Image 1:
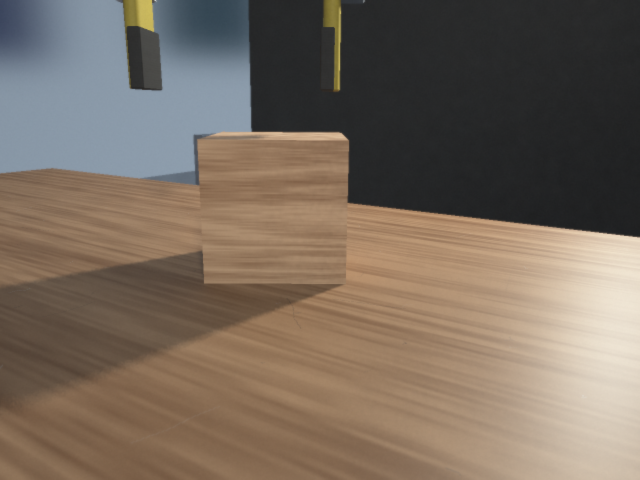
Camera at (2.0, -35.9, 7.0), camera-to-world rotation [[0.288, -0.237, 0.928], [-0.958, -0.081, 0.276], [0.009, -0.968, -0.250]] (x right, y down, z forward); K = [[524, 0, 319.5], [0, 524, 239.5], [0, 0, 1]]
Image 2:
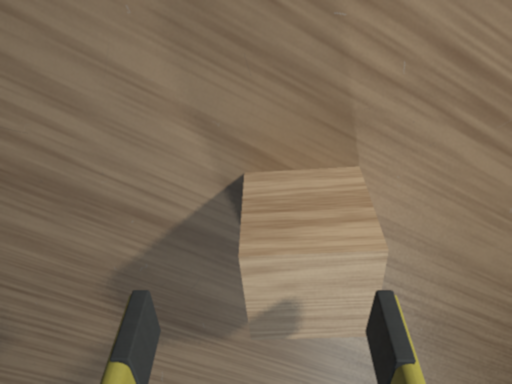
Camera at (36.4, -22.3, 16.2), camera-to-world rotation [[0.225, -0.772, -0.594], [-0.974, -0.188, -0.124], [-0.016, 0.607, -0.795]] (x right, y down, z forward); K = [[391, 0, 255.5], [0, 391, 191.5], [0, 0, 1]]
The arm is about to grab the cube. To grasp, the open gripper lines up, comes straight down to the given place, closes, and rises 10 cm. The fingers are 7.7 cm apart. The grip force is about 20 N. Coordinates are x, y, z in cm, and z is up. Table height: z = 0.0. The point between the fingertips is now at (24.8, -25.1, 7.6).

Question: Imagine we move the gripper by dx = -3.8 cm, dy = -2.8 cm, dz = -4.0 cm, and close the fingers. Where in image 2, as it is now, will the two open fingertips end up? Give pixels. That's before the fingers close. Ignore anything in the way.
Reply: (222, 297) and (374, 297)

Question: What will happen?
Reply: It's held firmly, and lifts cleanly.
